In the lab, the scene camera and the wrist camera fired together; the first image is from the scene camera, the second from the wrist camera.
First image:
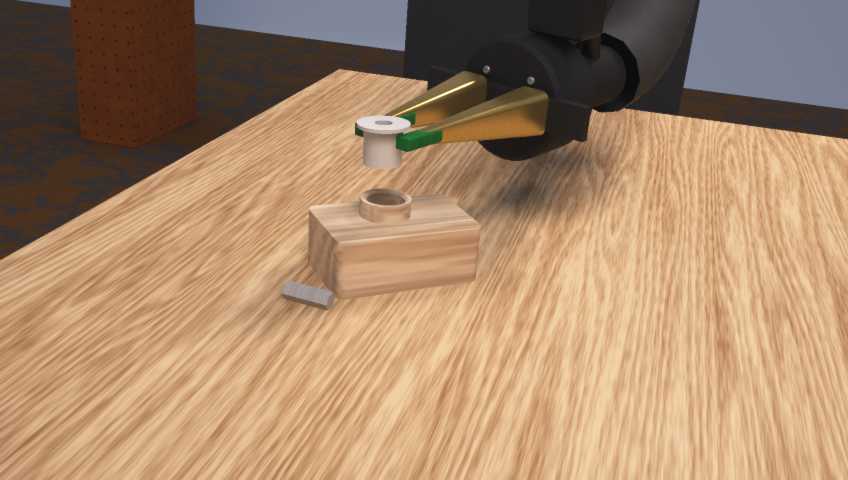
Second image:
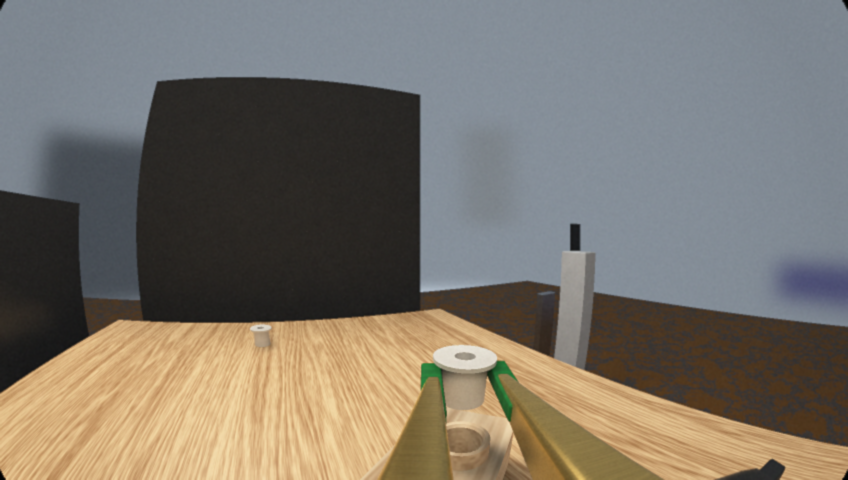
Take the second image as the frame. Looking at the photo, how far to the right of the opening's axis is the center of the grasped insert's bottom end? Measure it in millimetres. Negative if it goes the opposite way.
-1
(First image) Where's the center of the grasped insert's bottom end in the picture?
[382, 163]
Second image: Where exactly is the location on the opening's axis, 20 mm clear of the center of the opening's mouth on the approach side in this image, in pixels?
[462, 405]
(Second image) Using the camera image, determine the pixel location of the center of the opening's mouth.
[460, 437]
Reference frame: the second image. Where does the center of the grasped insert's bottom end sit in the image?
[461, 398]
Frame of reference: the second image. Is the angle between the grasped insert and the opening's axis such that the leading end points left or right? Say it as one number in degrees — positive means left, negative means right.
2
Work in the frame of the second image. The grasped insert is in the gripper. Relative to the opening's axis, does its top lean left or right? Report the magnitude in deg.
2° right
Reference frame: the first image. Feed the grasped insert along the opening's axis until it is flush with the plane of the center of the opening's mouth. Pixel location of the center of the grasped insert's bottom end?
[380, 199]
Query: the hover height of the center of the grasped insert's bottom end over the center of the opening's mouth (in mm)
21
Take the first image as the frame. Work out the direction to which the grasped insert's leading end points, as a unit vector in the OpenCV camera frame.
[-0.04, 0.92, 0.39]
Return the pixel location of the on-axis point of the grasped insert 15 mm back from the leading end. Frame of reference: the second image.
[464, 371]
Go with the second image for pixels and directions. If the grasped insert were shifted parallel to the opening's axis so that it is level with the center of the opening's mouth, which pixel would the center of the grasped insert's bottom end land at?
[459, 432]
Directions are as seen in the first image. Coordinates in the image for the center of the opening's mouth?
[385, 197]
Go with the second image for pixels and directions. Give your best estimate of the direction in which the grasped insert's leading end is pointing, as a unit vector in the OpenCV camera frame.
[-0.03, 1.00, 0.01]
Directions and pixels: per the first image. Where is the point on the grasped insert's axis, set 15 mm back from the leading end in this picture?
[383, 136]
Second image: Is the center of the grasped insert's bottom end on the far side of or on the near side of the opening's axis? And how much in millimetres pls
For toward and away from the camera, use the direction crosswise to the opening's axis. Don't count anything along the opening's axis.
4 mm to the far side
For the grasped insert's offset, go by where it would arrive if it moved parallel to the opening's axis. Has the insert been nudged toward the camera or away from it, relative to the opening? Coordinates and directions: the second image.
Away from it
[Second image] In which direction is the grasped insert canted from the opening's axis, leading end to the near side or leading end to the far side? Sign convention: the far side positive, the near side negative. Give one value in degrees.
-1
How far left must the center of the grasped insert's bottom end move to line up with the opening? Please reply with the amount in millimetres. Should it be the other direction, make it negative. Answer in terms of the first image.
-3
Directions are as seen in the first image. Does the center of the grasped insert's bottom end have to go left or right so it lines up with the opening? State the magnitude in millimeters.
3 mm right
